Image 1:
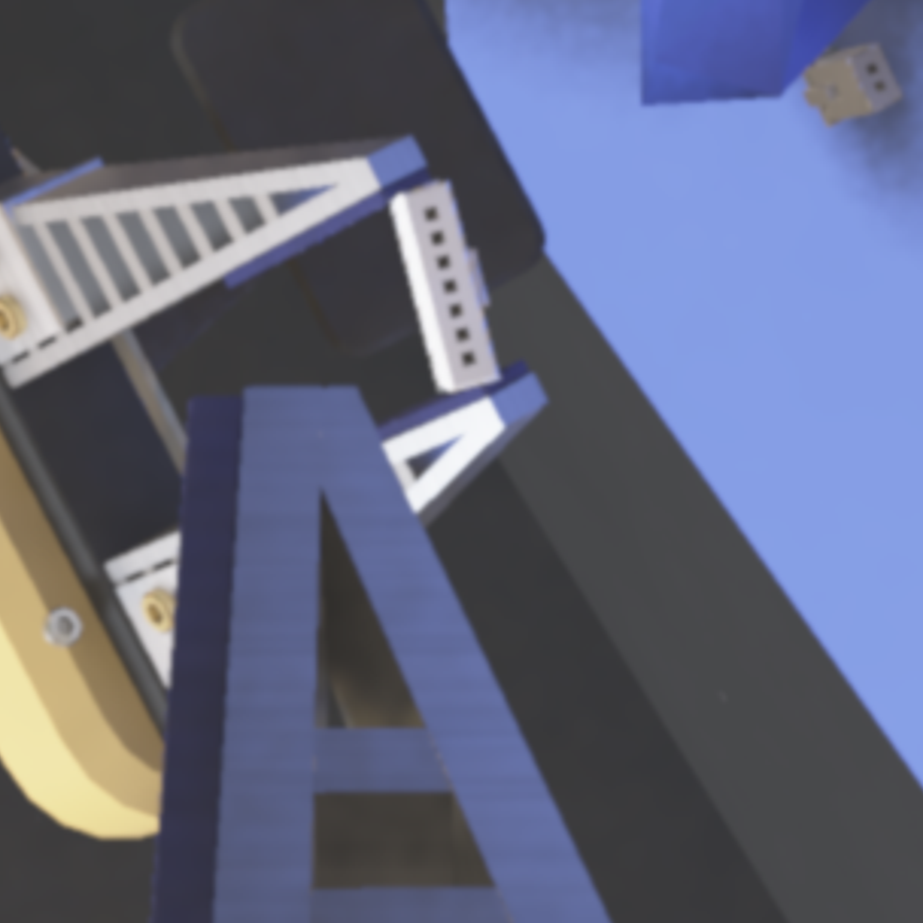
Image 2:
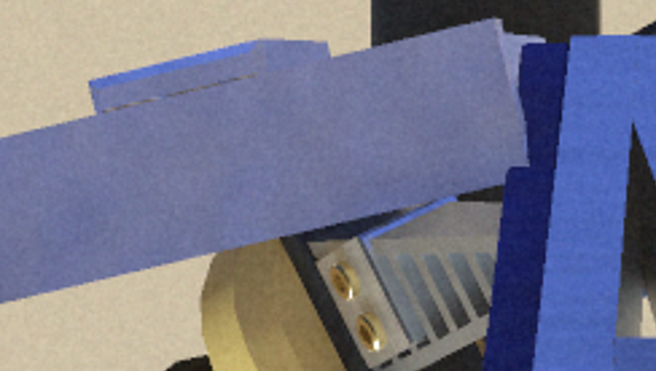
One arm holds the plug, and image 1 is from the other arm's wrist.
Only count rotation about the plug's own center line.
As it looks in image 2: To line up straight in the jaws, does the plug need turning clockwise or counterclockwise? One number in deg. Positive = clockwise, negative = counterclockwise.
+12.6
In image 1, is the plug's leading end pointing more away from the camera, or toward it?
Toward
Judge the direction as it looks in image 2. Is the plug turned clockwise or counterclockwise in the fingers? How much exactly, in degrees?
Counterclockwise, 12.6°
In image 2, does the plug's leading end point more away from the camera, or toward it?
Away
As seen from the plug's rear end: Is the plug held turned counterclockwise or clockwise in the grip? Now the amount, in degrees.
Counterclockwise, 12.6°
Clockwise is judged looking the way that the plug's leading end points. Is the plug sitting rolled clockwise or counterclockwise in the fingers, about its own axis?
Counterclockwise
